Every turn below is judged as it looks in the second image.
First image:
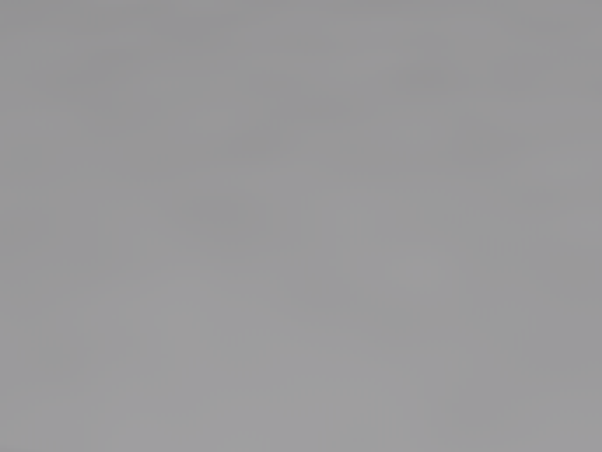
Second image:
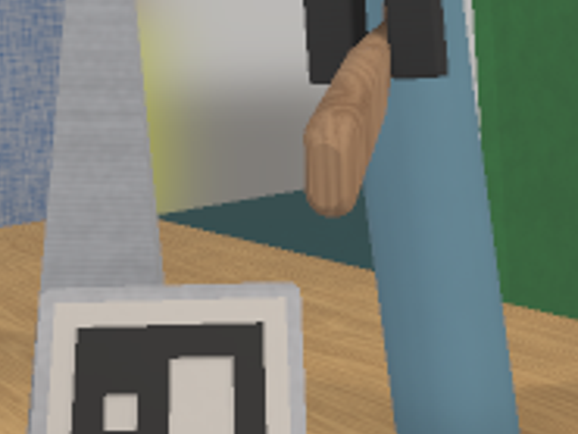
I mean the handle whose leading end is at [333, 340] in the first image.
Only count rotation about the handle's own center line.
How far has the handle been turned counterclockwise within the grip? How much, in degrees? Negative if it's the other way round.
-6
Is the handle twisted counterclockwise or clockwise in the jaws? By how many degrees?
6 degrees clockwise
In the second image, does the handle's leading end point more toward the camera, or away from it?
toward
